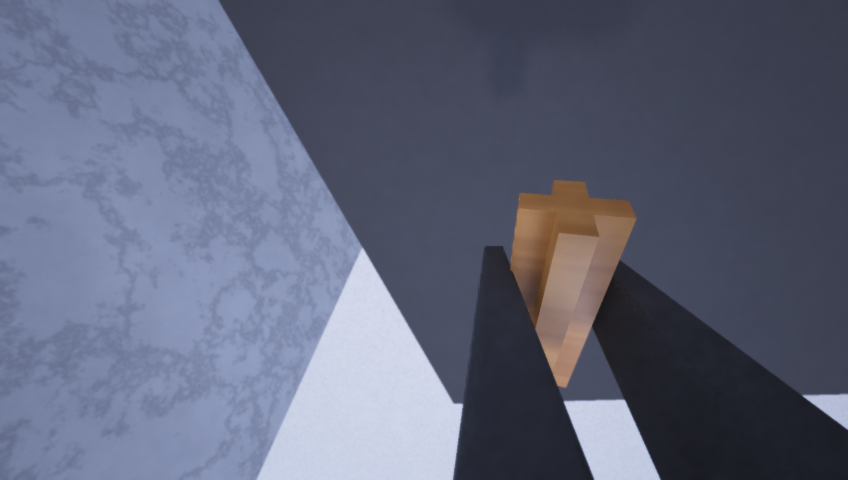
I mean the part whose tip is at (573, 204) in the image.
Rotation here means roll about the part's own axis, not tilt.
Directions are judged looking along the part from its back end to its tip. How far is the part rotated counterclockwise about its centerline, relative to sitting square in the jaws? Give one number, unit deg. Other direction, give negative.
+16
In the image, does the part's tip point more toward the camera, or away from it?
toward
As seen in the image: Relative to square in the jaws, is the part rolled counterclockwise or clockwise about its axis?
clockwise
